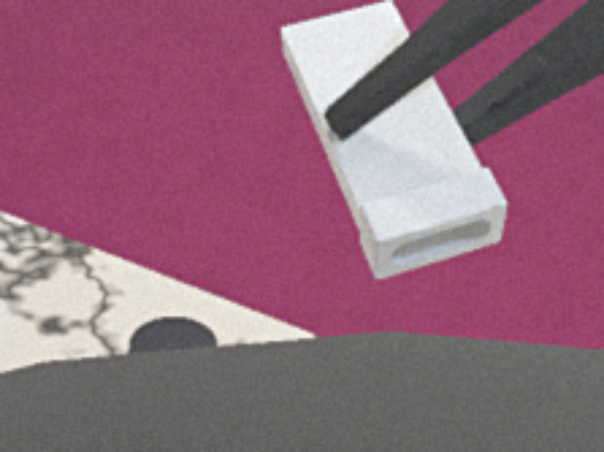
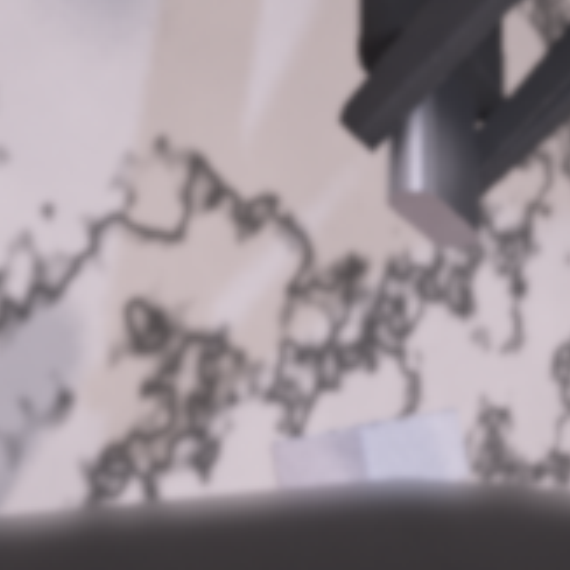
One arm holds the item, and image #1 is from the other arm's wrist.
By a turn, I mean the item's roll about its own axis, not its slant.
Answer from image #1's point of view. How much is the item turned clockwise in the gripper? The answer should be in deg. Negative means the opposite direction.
+27
